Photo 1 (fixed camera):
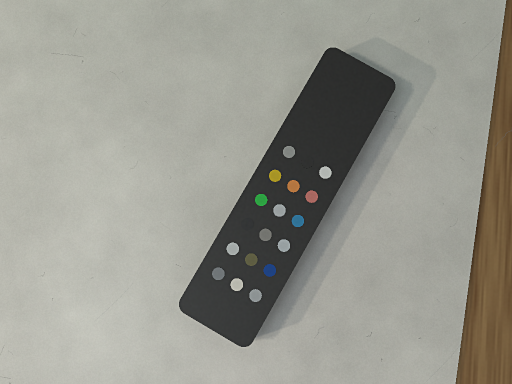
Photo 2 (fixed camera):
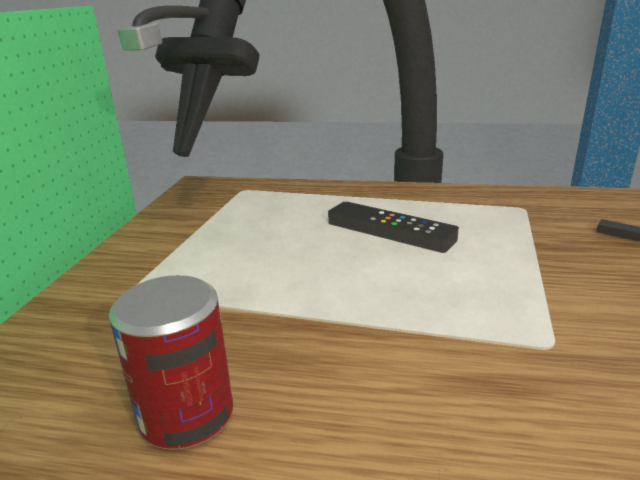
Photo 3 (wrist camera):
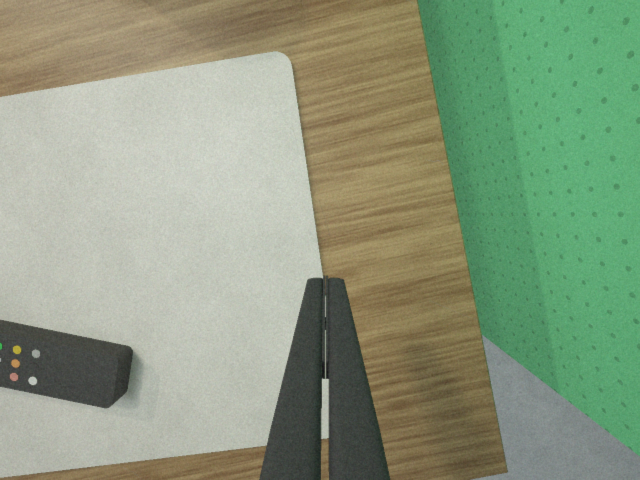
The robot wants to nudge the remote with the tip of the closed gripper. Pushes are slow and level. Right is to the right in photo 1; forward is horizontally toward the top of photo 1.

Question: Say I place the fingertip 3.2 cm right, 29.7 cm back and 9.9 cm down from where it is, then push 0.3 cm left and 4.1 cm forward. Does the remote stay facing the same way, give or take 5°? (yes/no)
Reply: no
